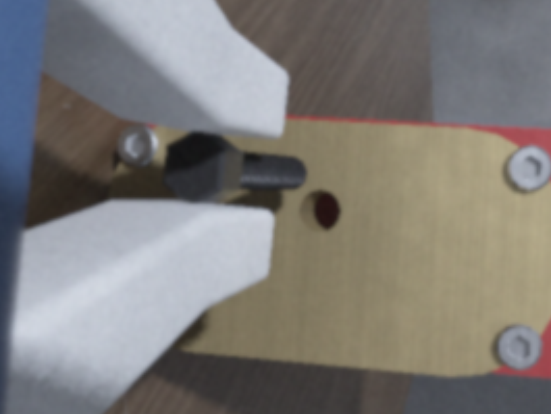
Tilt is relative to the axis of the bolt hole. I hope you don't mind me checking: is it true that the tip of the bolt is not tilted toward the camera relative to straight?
No

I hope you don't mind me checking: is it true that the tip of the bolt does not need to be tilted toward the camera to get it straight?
Yes

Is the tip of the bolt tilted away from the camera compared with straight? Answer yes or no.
no

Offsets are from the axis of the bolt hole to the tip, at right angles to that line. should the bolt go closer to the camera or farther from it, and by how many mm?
closer to the camera, 1.1 mm

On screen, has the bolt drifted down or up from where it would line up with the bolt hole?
Up

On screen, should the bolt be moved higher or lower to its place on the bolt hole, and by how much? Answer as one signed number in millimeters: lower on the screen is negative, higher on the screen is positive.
-5.4 mm
